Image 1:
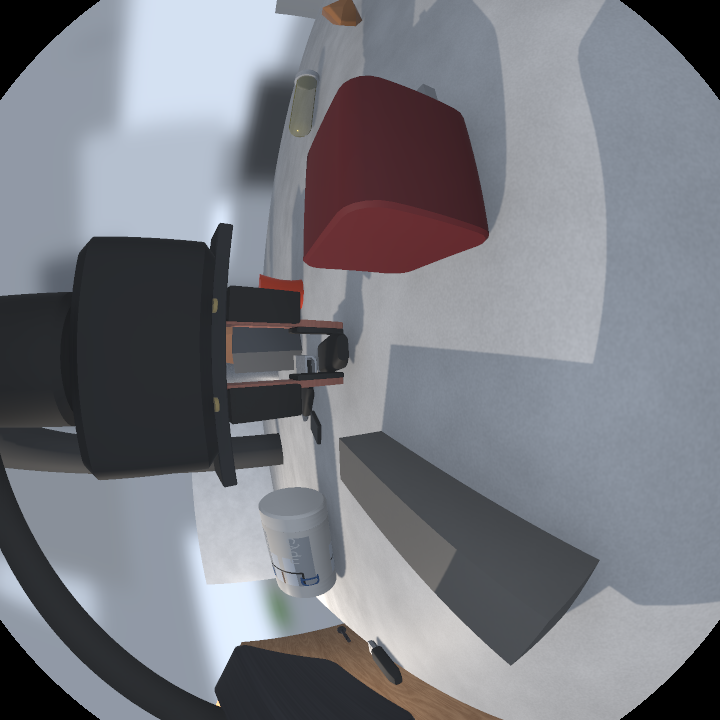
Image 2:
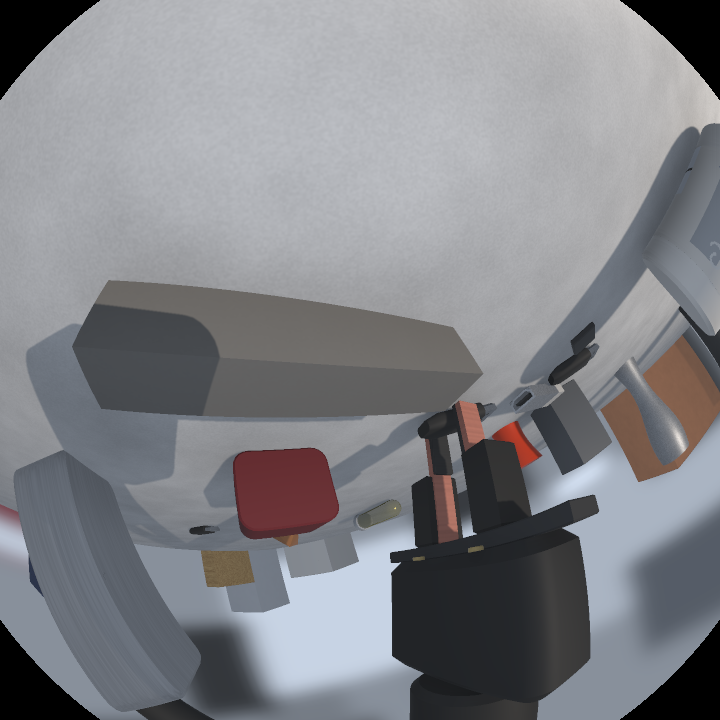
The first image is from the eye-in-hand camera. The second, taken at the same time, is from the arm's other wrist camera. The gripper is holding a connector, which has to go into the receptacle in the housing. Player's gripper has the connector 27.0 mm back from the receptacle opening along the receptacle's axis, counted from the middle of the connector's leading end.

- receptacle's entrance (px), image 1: (311, 368)
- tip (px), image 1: (321, 360)
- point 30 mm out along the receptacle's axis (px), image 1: (323, 371)
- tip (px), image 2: (488, 411)
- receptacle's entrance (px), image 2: (521, 400)
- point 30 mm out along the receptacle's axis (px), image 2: (491, 405)
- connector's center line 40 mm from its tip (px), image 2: (423, 429)
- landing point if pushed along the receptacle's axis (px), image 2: (515, 406)
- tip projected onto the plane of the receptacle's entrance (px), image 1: (310, 359)
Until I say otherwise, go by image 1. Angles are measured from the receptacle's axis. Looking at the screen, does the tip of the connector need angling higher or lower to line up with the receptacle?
Higher
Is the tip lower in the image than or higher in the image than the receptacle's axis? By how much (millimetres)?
higher, 6.0 mm
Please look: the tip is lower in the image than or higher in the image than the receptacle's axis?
higher
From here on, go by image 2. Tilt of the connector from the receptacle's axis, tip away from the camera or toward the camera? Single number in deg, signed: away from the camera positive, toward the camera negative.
-8
